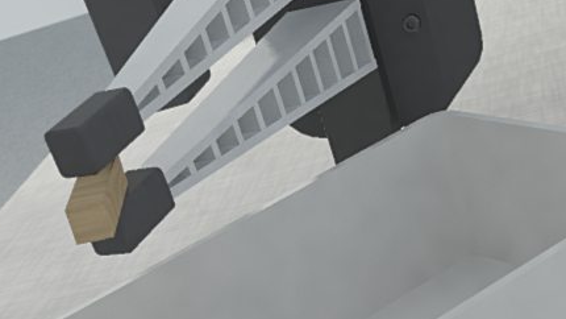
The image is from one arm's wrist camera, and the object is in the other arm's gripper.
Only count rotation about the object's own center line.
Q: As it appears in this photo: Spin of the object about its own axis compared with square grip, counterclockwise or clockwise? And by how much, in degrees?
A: clockwise, 5 degrees
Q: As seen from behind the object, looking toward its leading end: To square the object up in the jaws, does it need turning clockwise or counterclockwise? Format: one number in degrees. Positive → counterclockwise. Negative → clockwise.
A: -5
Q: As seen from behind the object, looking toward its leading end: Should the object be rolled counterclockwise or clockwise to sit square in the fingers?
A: clockwise
